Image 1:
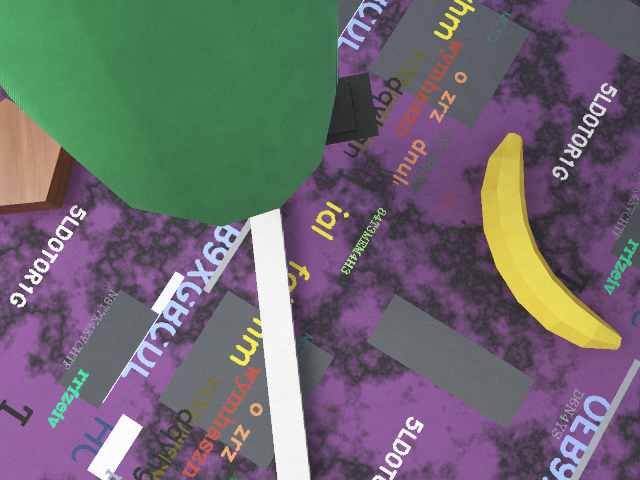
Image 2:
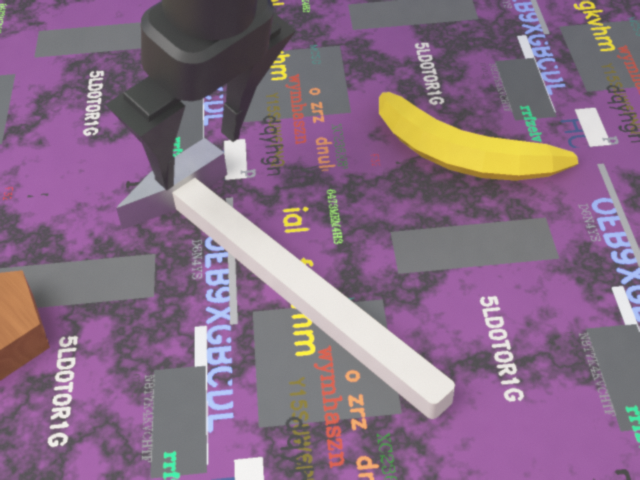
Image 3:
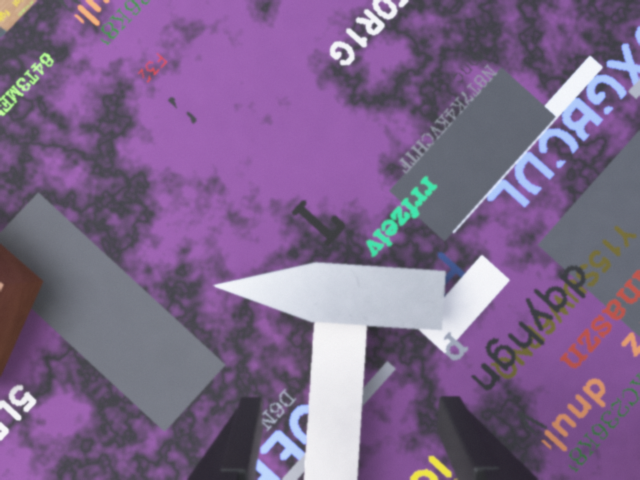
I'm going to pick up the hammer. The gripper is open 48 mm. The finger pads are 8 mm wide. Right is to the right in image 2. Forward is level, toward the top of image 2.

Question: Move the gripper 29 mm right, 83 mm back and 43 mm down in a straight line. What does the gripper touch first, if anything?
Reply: The hammer
